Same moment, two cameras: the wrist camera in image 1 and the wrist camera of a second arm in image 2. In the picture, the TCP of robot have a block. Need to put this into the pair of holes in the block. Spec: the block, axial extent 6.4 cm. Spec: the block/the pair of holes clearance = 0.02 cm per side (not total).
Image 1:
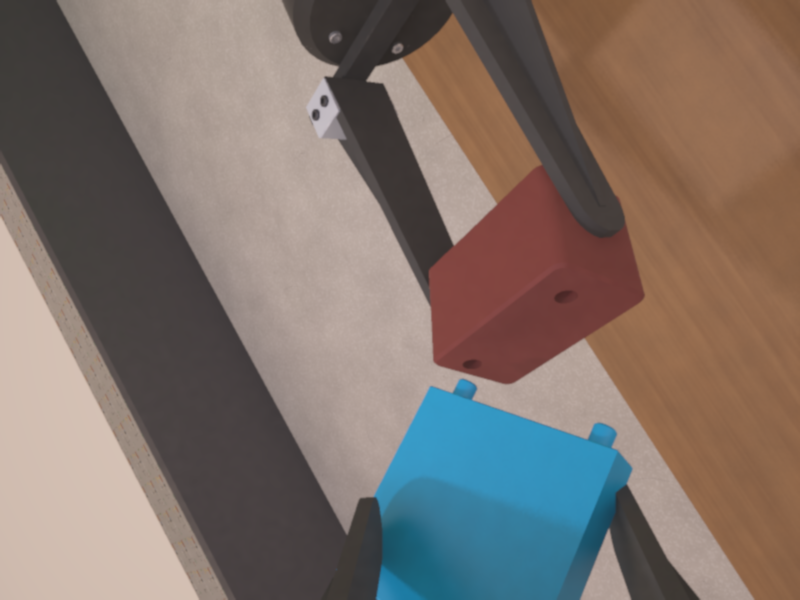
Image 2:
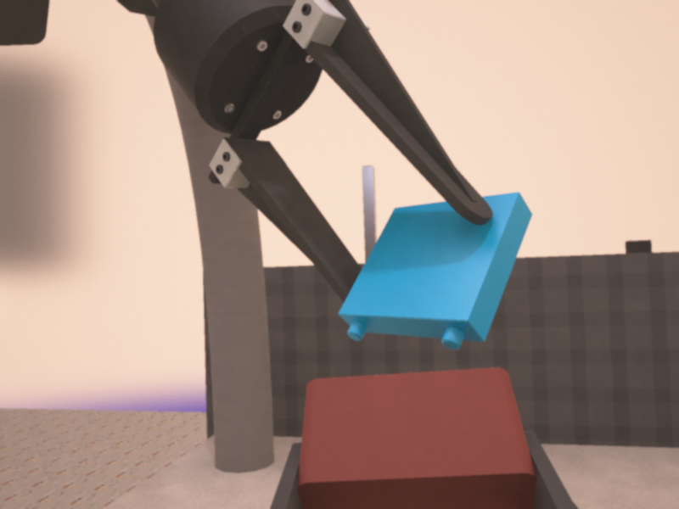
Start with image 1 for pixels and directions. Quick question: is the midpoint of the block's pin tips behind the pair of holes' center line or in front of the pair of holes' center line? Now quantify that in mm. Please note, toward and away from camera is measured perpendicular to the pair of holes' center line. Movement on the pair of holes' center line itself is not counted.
In front, 3.1 mm
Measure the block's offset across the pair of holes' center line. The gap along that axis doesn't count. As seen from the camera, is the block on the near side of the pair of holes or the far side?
near
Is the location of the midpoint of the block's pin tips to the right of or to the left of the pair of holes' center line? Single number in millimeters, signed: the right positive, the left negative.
2.1
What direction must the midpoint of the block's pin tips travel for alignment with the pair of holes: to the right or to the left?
Left
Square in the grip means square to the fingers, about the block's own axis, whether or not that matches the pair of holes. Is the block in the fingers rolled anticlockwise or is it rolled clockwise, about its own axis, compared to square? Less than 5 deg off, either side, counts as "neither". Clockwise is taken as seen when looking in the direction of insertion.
Anticlockwise
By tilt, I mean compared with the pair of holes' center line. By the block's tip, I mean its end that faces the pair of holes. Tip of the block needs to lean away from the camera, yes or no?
Yes
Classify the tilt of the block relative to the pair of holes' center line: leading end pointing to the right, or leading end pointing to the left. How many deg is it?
Right, 30.9 deg
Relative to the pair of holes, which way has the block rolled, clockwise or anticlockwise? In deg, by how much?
Clockwise, 26.9 deg
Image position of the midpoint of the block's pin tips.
(532, 403)
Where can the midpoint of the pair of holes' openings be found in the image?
(515, 333)
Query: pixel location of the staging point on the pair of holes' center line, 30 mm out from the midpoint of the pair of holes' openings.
(527, 426)
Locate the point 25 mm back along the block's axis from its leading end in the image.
(493, 486)
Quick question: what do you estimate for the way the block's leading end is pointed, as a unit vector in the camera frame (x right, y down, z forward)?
[0.46, -0.84, 0.27]
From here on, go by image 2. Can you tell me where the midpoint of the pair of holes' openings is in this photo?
(413, 396)
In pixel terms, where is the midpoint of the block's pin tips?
(398, 341)
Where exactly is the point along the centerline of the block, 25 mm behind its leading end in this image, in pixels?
(423, 285)
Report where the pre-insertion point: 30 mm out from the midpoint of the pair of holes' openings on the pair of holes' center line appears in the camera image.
(407, 330)
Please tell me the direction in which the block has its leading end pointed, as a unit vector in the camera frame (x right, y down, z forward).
[-0.44, 0.77, -0.46]
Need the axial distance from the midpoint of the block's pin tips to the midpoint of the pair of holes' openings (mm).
24.6 mm
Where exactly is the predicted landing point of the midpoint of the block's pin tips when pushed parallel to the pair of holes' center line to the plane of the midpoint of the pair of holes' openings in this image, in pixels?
(402, 395)
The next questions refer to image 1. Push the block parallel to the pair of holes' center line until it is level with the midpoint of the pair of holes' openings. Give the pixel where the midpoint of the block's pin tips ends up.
(522, 327)
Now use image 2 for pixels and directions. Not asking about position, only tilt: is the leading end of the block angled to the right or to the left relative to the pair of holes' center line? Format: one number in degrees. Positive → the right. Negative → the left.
-26.8
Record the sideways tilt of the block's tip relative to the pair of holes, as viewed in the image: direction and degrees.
Left, 26.8°
